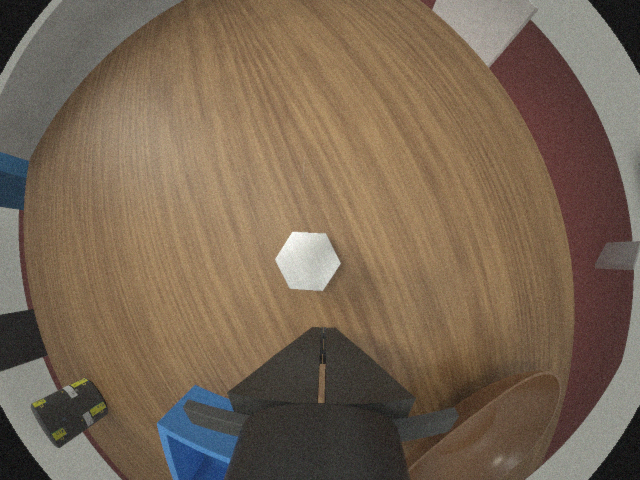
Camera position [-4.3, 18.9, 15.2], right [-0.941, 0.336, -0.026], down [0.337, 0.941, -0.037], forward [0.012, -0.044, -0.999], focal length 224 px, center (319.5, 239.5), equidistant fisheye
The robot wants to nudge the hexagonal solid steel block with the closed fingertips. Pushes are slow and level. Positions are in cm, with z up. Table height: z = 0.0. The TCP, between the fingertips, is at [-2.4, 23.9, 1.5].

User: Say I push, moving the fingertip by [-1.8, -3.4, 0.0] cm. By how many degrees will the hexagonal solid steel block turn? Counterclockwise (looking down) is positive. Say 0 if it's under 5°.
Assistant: 21

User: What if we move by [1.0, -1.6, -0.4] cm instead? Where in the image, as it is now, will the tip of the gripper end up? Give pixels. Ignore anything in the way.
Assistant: [301, 311]

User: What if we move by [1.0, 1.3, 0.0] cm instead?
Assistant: [315, 351]

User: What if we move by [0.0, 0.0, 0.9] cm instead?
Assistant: [323, 335]

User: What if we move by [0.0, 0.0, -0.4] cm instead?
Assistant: [323, 328]

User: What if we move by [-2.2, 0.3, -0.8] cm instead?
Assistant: [356, 319]
